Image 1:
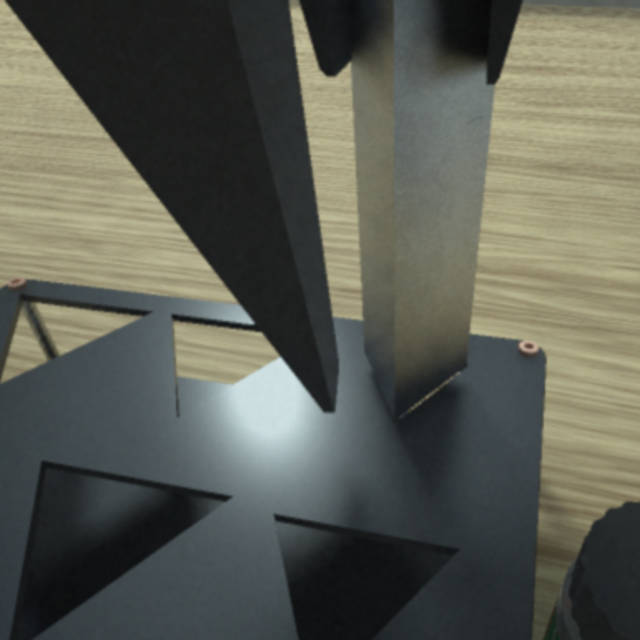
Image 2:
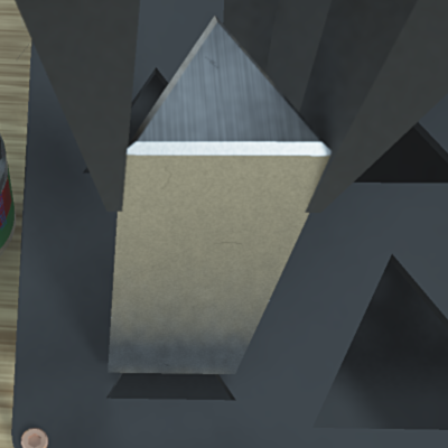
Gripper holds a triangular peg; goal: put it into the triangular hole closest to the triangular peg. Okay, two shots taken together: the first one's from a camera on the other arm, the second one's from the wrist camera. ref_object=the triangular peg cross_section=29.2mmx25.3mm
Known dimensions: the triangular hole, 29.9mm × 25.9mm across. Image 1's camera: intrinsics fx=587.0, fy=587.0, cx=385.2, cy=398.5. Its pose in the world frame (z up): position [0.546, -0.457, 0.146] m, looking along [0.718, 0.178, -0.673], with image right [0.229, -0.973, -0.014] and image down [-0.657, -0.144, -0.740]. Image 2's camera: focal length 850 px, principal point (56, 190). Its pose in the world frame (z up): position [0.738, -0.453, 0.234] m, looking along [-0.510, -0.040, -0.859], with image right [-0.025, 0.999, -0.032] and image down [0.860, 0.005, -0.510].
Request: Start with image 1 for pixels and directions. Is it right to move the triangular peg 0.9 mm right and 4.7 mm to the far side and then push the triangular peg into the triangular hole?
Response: Yes. It's already straight, so go ahead.
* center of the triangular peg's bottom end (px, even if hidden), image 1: (408, 381)
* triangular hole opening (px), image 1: (411, 377)
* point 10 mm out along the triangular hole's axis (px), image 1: (412, 348)
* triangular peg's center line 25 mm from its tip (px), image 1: (409, 303)
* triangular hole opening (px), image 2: (169, 363)
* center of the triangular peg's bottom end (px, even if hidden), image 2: (169, 340)
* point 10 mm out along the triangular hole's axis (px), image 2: (172, 348)
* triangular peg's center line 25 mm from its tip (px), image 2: (179, 297)
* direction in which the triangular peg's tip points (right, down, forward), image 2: [0.03, 0.51, 0.86]
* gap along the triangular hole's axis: 2.3 mm
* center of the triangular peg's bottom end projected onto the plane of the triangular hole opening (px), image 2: (168, 343)
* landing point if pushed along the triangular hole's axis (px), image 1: (408, 388)

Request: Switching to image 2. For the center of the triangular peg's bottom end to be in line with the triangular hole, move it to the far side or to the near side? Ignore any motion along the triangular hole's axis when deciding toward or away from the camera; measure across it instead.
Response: near side
